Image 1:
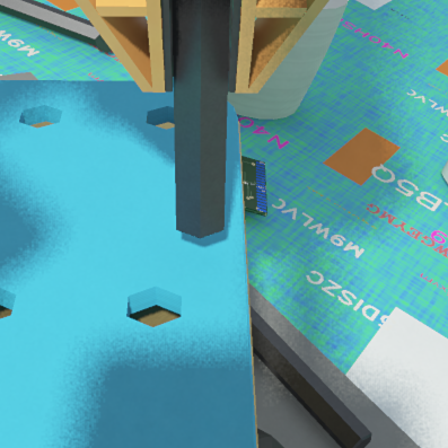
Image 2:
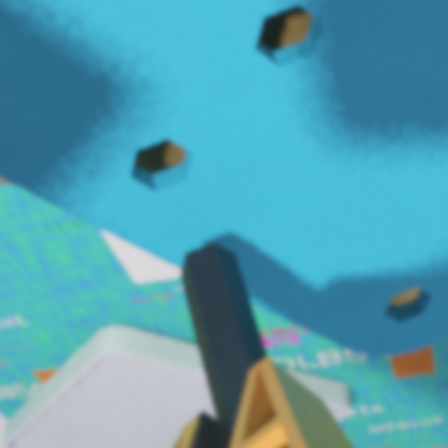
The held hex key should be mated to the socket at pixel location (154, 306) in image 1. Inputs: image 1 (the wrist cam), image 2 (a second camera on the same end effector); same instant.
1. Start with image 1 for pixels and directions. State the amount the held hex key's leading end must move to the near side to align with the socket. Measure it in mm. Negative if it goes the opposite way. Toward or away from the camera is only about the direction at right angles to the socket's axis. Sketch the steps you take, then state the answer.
Image 1: tip at [200, 224], socket at [154, 306]
Image 2: tip at [206, 261], socket at [161, 165]
Let g be the gap along the axis, d the offset away from image 1's camera, and s the offset to the right in image 1
s ≈ 7.7 mm
In image 1 it looks 13.7 mm out along the axis: 0.75 g + 0.66 d - 0.02 s = 13.7
In image 2 it looks 3.4 mm across the axis (right is positive): 0.66 d - 0.75 s = 3.4
Solving: g = 6.2 mm, d = 13.9 mm
=> +13.9

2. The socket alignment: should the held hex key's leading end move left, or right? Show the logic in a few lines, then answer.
Tip at [200, 224], socket at [154, 306]
Gap along the axis ≈ 6.2 mm
Pushed straight in, it lands at [199, 253]
Its miss has a component of 45.9 px right
Scale that way ≈ 5.94 px/mm
Offset = 45.9 / 5.94 = 7.7 mm
=> left

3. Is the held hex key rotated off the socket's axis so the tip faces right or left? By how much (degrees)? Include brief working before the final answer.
Tip at [200, 224]
30 mm back along its center line: [200, 60]
If it were straight, that would be at [201, 60]
The difference has a component of 1.2 px left
At about 6.74 px/mm, that's 1.2 / 6.74 = 0.2 mm
Its back end leans asin(0.2 / 30) = 0° that way
=> 0°
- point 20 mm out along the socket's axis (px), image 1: [151, 205]
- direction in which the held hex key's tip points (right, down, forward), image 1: [0.00, 0.77, 0.64]
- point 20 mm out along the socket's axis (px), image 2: [184, 260]
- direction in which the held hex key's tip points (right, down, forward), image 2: [-0.29, -0.61, 0.74]
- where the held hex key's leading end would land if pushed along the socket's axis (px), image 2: [199, 234]

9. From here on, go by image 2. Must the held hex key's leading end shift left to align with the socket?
yes

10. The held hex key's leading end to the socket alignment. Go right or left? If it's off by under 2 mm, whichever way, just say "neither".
left
